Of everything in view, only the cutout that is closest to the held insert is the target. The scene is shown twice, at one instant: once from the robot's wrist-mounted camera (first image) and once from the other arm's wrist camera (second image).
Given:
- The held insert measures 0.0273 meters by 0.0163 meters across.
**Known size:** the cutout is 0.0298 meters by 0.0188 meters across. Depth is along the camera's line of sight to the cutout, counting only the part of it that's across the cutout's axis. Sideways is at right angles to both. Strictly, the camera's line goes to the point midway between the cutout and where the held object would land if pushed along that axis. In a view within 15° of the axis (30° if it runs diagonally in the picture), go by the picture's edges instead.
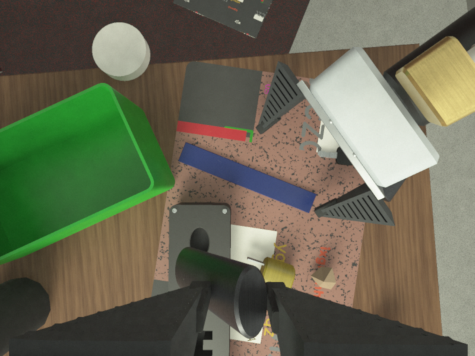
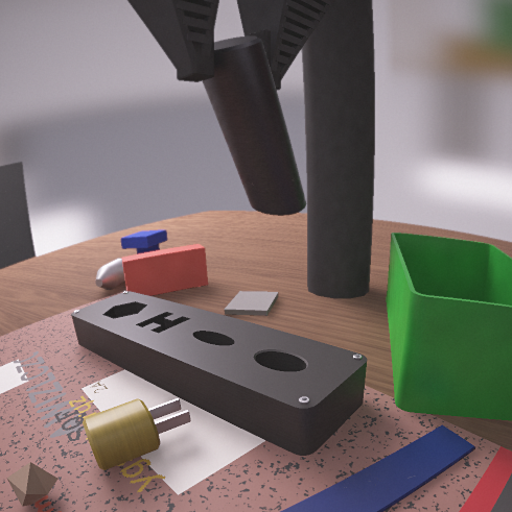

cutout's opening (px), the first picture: [199, 242]
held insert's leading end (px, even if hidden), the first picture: [186, 268]
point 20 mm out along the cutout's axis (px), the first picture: [195, 248]
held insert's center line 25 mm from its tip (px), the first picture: [202, 276]
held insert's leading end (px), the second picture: [277, 204]
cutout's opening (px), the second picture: [280, 360]
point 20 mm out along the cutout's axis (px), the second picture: [279, 323]
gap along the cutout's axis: 78.5 mm
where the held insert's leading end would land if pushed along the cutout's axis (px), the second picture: [281, 366]
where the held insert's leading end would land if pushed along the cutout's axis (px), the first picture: [204, 238]
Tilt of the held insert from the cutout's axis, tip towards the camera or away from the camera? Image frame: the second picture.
away
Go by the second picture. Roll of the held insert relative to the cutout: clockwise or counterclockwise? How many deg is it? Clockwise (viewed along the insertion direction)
0.0°
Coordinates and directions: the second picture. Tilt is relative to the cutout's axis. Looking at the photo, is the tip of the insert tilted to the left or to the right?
To the right.
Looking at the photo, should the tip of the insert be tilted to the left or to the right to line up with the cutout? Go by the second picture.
To the left.
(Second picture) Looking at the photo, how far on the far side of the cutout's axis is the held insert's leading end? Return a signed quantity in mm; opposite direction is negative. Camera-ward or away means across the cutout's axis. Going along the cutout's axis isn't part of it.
-6.8
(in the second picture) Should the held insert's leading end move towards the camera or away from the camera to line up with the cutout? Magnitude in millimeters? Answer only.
6.8 mm away
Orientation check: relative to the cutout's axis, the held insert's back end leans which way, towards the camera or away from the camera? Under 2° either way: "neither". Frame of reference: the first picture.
towards
